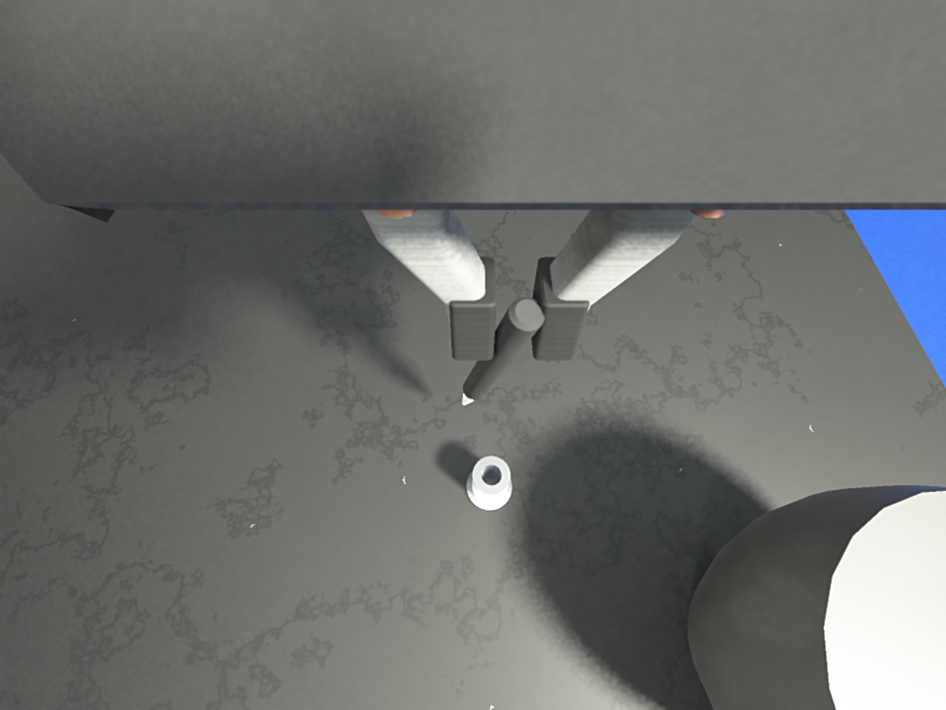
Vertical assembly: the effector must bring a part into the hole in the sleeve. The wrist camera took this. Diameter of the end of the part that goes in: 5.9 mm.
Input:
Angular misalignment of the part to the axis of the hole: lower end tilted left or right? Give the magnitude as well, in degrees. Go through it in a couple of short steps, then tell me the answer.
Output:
Lower end at (464, 403)
50 mm back along its center line: (495, 358)
If it were straight, that would be at (461, 336)
The difference has a component of 33.8 px right
At about 4.17 px/mm, that's 33.8 / 4.17 = 8.1 mm
Its tail end leans asin(8.1 / 50) = 9° that way, so its lower end points left
=> 9 deg left
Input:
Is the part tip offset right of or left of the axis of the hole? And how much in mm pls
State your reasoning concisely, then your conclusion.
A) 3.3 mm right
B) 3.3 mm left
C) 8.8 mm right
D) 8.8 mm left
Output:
Lower end at (464, 403), hole at (491, 475)
Gap along the axis ≈ 0.3 mm
Pushed straight in, it lands at (464, 403)
Its miss has a component of 27.1 px left
Scale that way ≈ 3.08 px/mm
Offset = 27.1 / 3.08 = 8.8 mm
=> D
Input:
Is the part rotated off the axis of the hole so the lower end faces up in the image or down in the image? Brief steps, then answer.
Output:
Lower end at (464, 403)
50 mm back along its center line: (495, 358)
If it were straight, that would be at (461, 336)
The difference has a component of 20.2 px down in the image
At about 3.77 px/mm, that's 20.2 / 3.77 = 5.4 mm
Its tail end leans asin(5.4 / 50) = 6° that way, so its lower end points up in the image
=> up
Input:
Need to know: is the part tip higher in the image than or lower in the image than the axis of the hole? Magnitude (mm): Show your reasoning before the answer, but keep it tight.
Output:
Lower end at (464, 403), hole at (491, 475)
Gap along the axis ≈ 0.3 mm
Pushed straight in, it lands at (464, 403)
Its miss has a component of 71.4 px up in the image
Scale that way ≈ 3.03 px/mm
Offset = 71.4 / 3.03 = 23.6 mm
=> 23.6 mm higher
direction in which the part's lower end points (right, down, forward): [-0.16, 0.32, 0.94]
